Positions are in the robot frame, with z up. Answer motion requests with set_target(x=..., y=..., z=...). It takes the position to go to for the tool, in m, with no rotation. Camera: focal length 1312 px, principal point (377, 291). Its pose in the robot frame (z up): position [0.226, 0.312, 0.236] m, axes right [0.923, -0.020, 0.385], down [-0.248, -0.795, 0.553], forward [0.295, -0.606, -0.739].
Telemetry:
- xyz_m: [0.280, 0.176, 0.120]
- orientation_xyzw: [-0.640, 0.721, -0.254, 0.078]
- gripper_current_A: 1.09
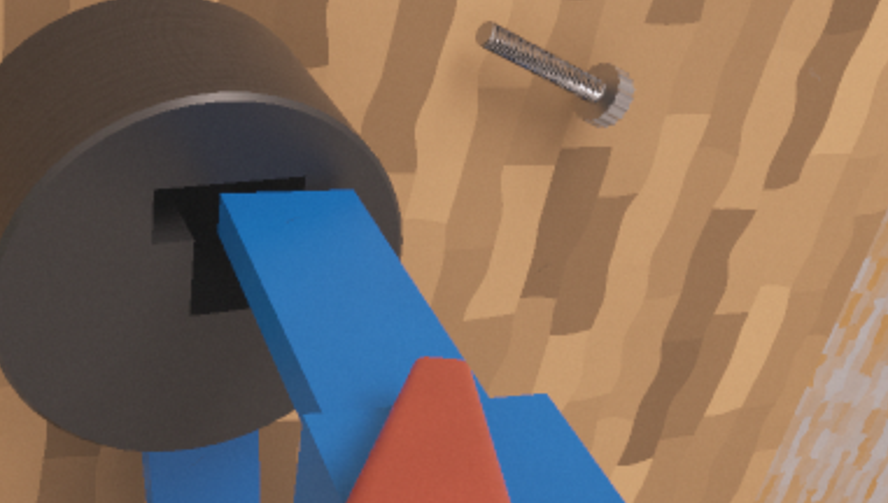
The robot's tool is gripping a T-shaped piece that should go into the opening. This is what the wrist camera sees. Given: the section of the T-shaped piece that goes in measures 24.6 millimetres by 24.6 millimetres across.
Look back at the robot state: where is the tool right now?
[0.280, 0.176, 0.120]

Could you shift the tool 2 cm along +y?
set_target(x=0.280, y=0.196, z=0.120)

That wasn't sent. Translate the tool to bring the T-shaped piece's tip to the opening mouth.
set_target(x=0.270, y=0.178, z=0.118)
